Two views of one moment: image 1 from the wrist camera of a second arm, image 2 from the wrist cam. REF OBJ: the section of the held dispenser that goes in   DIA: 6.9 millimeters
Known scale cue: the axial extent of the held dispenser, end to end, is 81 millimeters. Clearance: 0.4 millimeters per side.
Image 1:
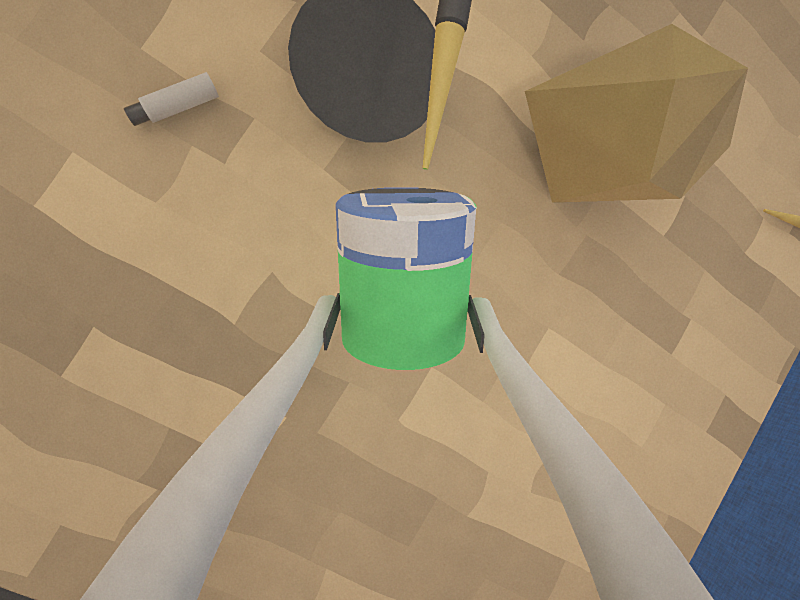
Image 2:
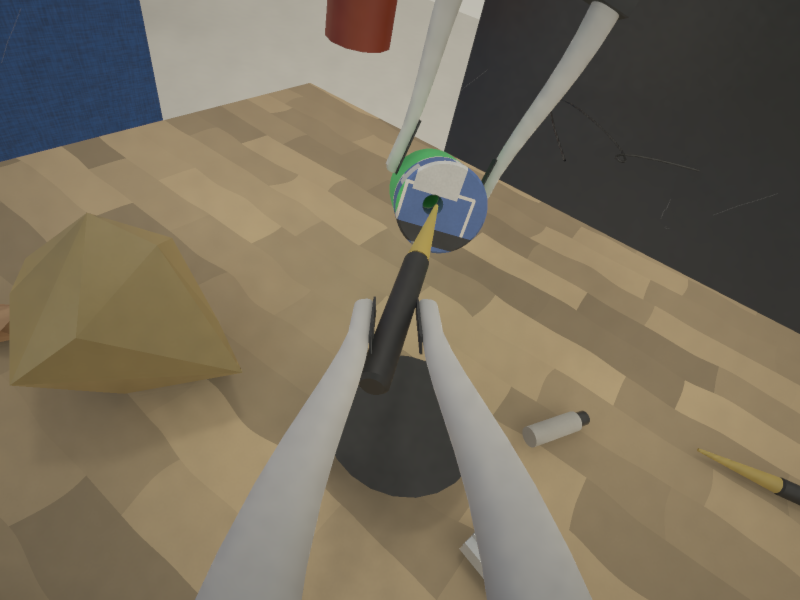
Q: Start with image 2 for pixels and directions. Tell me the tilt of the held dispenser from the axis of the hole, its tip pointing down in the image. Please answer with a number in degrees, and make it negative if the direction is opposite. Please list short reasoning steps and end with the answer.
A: Tip at [436, 206]
50 mm back along its center line: [404, 296]
If it were straight, that would be at [466, 252]
The difference has a component of 49.1 px down in the image
At about 3.57 px/mm, that's 49.1 / 3.57 = 13.8 mm
Its back end leans asin(13.8 / 50) = 16° that way, so its tip points up in the image
Final answer: -16
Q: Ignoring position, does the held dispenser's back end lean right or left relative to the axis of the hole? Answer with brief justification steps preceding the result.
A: Tip at [436, 206]
50 mm back along its center line: [404, 296]
If it were straight, that would be at [466, 252]
The difference has a component of 58.5 px left
At about 3.8 px/mm, that's 58.5 / 3.8 = 15.4 mm
Its back end leans asin(15.4 / 50) = 18° that way, so its tip points right
Final answer: left
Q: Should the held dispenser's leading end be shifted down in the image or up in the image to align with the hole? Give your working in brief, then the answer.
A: Tip at [436, 206], hole at [432, 205]
Gap along the axis ≈ 7.7 mm
Pushed straight in, it lands at [433, 201]
Its miss has a component of 3.6 px up in the image
Scale that way ≈ 2.71 px/mm
Offset = 3.6 / 2.71 = 1.3 mm
Final answer: down
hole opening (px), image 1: [421, 199]
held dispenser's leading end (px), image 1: [425, 168]
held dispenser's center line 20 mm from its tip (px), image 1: [440, 84]
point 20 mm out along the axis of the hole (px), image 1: [424, 112]
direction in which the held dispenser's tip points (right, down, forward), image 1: [-0.18, 0.98, 0.03]
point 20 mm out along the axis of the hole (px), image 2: [441, 218]
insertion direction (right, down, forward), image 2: [-0.08, -0.42, 0.90]
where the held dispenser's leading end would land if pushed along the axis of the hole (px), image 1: [424, 201]
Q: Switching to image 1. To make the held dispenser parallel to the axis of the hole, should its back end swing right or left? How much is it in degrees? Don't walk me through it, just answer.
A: 8° left
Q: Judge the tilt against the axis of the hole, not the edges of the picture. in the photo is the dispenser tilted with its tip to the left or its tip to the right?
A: left
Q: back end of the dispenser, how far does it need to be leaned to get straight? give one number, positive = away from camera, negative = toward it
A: -23°
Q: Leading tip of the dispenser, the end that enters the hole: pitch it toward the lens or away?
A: Away
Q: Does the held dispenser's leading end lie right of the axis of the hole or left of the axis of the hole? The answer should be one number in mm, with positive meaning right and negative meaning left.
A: 0.6
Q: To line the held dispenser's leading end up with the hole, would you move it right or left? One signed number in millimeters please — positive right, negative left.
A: -0.6
